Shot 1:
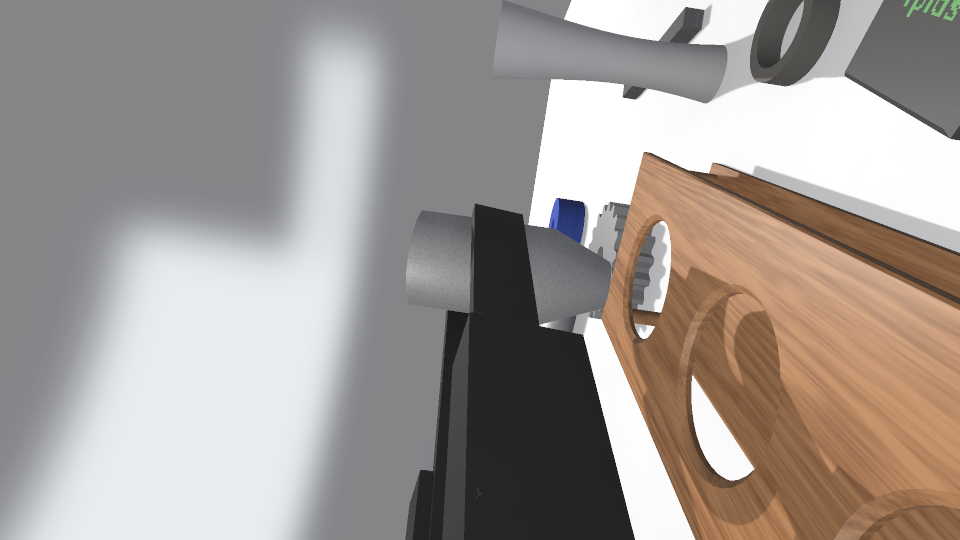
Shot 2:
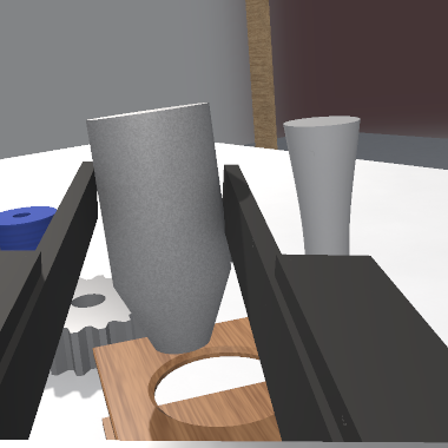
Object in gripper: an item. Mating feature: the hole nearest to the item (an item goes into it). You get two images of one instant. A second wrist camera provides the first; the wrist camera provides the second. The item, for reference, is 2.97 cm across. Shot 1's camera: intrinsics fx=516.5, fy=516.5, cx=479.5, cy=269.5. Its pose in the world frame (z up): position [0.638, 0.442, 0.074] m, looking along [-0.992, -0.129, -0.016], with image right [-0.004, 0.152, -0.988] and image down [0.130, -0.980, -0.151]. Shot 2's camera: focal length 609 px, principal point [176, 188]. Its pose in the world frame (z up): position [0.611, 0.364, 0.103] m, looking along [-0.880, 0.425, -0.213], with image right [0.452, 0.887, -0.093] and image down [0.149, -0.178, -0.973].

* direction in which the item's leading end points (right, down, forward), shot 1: [0.99, 0.15, -0.07]
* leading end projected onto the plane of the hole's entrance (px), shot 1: [630, 288]
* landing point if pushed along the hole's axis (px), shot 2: [184, 368]
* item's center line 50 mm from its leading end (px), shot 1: [444, 261]
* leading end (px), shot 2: [182, 341]
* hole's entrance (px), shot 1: [644, 278]
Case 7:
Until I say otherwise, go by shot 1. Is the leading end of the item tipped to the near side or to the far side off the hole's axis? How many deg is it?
near side, 5°
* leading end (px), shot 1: [605, 285]
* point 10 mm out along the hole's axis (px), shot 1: [609, 273]
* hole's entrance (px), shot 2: [222, 381]
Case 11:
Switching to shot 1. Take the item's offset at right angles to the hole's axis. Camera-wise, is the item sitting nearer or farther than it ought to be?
farther
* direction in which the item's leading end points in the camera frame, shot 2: [0.14, 0.98, 0.15]
